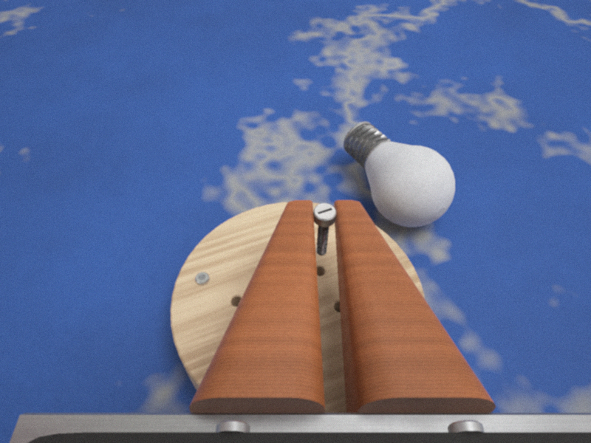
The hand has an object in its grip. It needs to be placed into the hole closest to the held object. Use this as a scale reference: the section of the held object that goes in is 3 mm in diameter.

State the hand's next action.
It's lined up and straight, so push it straight in.
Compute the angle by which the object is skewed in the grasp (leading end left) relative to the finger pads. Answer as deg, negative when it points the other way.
-0.1
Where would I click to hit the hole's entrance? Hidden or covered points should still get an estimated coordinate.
[319, 270]
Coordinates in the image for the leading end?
[321, 251]
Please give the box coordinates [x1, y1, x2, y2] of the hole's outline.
[314, 265, 325, 275]
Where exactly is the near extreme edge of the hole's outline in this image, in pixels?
[319, 275]
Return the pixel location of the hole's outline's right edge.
[325, 271]
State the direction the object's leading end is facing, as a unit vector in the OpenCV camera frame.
[0.00, 0.64, 0.77]
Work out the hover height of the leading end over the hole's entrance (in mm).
9 mm
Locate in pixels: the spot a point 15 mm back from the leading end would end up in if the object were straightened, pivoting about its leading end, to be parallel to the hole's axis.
[324, 216]
